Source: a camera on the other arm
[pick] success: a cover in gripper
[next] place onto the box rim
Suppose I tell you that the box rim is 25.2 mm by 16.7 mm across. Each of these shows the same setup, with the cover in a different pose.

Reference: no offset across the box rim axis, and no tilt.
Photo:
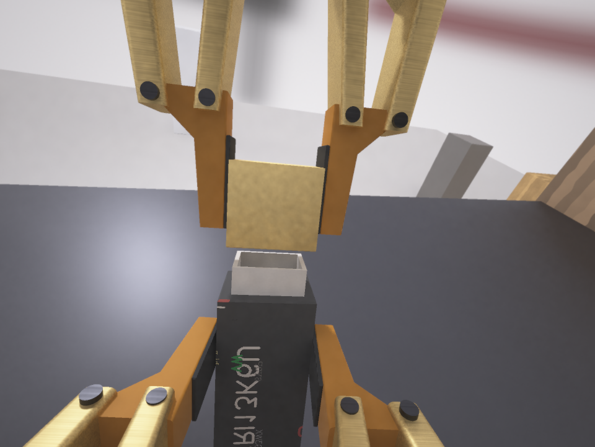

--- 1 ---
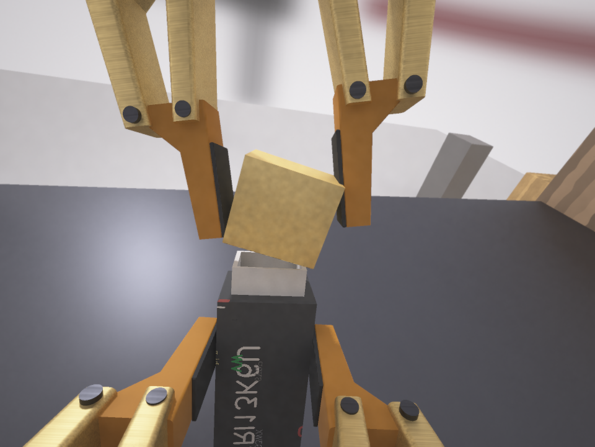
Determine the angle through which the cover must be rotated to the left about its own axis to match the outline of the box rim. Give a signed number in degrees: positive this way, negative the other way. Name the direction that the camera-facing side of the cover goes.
-5

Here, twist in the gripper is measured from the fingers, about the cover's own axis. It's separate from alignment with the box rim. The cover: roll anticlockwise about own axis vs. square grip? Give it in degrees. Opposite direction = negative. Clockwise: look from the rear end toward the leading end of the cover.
1

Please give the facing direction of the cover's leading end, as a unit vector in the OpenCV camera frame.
[-0.31, 0.90, 0.31]

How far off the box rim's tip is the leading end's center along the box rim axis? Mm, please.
7.9 mm

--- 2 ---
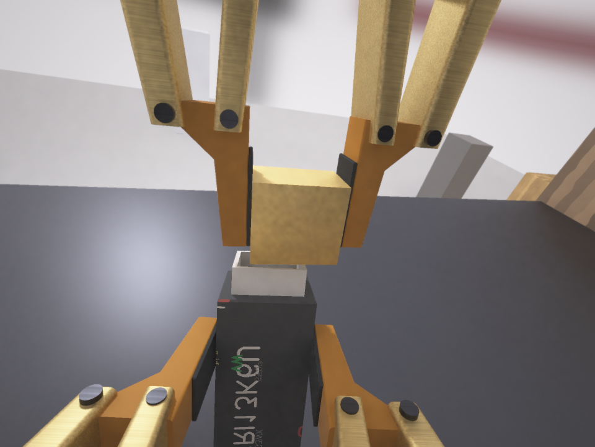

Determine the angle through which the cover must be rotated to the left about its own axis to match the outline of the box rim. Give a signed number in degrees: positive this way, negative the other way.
3

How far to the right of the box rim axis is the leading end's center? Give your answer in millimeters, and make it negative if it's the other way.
7.3

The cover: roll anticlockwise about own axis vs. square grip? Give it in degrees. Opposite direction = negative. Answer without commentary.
-1

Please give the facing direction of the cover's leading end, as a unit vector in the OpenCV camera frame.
[-0.10, 0.91, 0.41]

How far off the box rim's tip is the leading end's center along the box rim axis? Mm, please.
4.7 mm

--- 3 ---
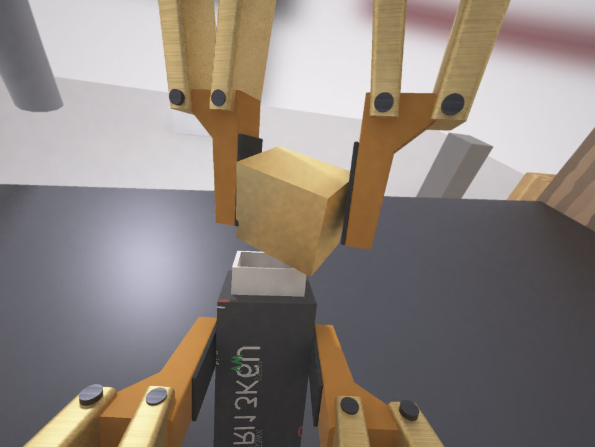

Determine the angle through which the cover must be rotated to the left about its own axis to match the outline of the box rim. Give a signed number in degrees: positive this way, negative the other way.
-35

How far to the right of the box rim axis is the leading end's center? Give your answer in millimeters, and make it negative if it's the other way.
6.1

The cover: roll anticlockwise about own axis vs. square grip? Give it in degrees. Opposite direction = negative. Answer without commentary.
-13

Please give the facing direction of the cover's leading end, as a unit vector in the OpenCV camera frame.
[-0.13, 0.82, 0.56]

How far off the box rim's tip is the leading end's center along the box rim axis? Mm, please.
8.8 mm

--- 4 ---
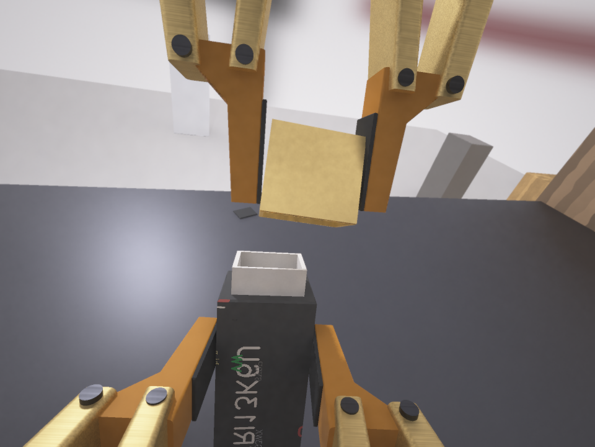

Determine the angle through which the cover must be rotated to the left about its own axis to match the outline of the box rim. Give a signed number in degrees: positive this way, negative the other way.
1

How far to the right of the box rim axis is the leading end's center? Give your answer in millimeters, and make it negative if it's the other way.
10.4

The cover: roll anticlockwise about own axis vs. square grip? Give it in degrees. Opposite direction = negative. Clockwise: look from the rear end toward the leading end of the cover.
1

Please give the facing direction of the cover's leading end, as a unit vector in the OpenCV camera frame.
[-0.13, 0.99, -0.07]

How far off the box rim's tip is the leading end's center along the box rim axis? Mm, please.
17.3 mm

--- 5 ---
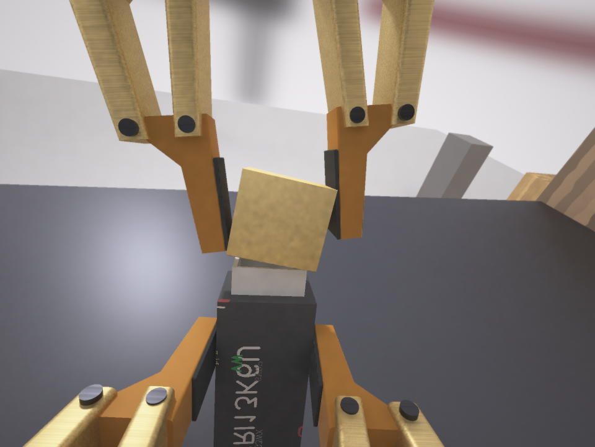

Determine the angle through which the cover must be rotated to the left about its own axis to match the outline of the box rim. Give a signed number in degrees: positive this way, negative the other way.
-2

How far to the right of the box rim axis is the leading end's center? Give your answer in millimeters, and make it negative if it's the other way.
0.7

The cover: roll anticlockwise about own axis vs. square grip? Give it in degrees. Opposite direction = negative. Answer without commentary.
-2

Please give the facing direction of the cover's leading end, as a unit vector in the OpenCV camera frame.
[-0.23, 0.95, 0.20]

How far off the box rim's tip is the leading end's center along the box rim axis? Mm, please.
3.4 mm

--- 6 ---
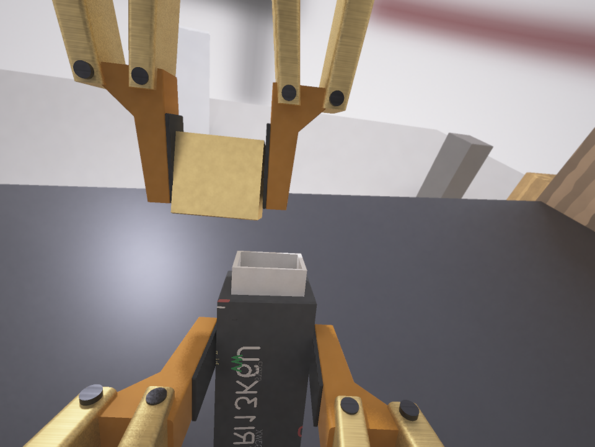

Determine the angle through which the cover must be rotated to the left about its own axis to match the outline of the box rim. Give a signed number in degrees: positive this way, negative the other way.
-4

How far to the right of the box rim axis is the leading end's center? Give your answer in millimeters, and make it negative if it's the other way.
-18.6

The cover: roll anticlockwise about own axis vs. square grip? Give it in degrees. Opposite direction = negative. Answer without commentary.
-3

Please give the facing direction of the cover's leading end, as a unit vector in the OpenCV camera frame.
[-0.09, 0.99, 0.05]

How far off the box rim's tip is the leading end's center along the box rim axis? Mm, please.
13.4 mm

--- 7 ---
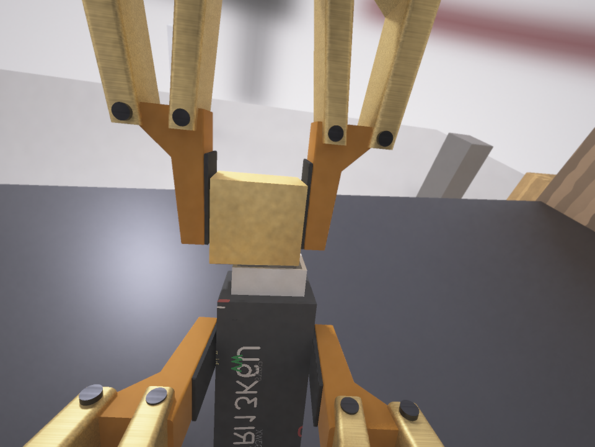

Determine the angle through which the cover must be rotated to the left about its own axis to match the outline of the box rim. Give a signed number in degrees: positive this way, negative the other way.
3

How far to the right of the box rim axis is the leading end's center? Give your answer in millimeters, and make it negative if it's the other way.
-5.6

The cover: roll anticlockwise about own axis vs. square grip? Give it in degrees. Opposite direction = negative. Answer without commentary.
3

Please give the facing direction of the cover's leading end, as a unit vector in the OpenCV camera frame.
[-0.10, 0.95, 0.28]

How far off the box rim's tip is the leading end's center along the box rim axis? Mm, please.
2.3 mm
